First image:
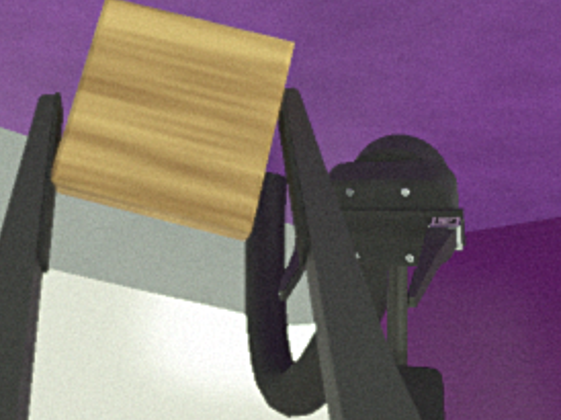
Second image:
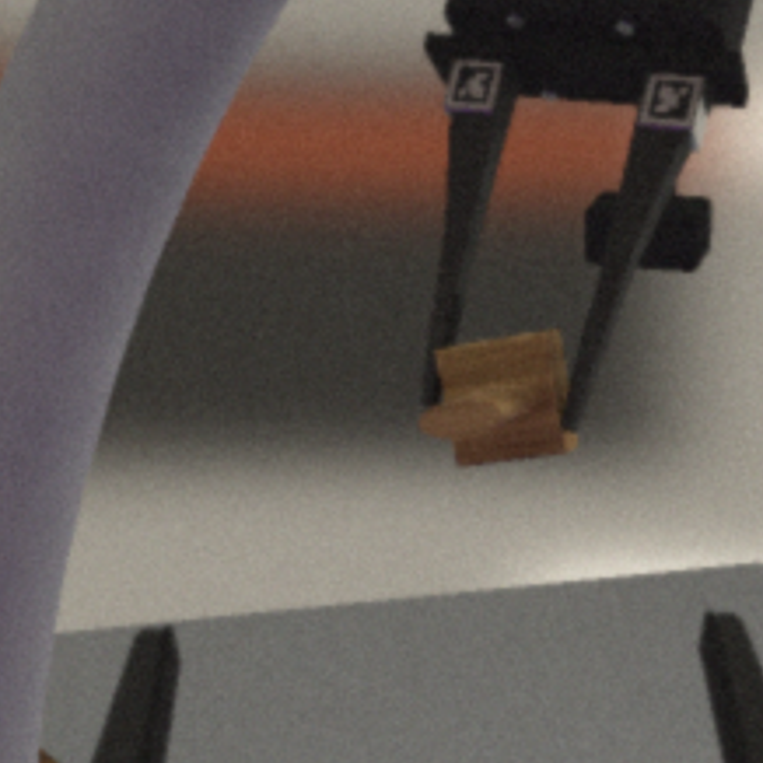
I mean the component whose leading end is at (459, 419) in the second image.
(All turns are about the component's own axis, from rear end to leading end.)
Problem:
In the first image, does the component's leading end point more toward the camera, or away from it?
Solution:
Away
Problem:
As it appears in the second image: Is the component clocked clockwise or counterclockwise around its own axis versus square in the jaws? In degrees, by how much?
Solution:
Counterclockwise, 16.2 deg
